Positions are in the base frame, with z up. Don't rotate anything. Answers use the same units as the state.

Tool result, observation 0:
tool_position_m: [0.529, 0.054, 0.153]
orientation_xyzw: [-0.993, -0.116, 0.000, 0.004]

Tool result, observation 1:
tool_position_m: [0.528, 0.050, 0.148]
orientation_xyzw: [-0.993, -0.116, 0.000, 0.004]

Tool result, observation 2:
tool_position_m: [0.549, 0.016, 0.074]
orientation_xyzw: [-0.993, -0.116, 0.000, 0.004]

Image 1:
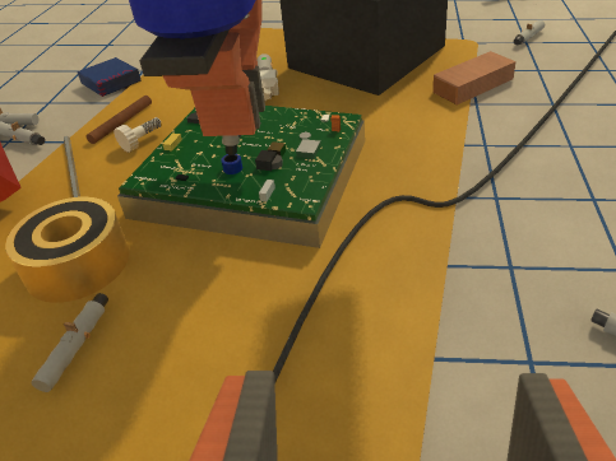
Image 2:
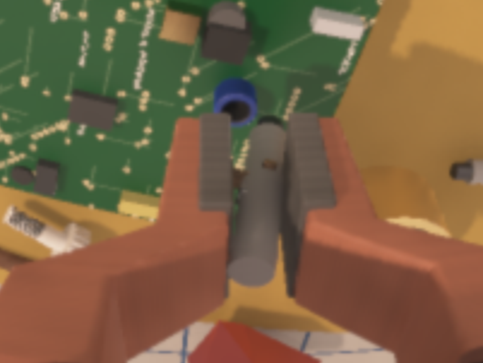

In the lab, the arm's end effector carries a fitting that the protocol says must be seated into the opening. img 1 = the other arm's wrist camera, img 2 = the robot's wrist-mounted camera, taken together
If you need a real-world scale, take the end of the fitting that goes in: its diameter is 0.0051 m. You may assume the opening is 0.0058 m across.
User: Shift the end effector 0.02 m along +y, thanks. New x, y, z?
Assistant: [0.549, 0.036, 0.074]

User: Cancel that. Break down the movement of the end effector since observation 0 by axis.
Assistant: [0.020, -0.038, -0.079]

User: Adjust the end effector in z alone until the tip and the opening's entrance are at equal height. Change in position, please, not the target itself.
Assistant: [0.000, 0.000, -0.007]
